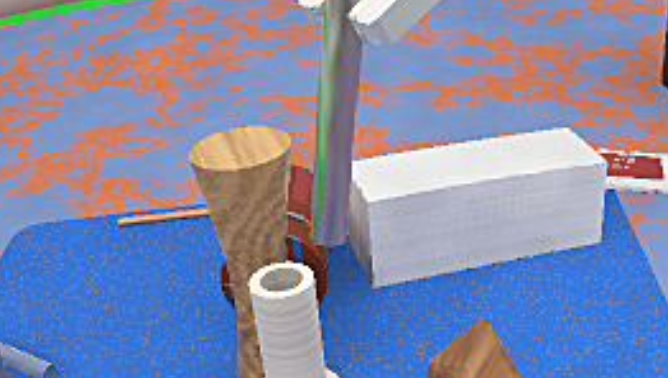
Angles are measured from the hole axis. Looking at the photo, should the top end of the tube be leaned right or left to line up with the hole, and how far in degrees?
Left, 8°
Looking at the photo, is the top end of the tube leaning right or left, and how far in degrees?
Right, 8°
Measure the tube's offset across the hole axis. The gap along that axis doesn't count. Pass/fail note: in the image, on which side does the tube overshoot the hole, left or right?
Right
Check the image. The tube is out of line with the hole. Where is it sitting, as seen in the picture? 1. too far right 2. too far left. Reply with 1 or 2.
1
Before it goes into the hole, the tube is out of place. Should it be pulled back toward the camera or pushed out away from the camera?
Pulled back
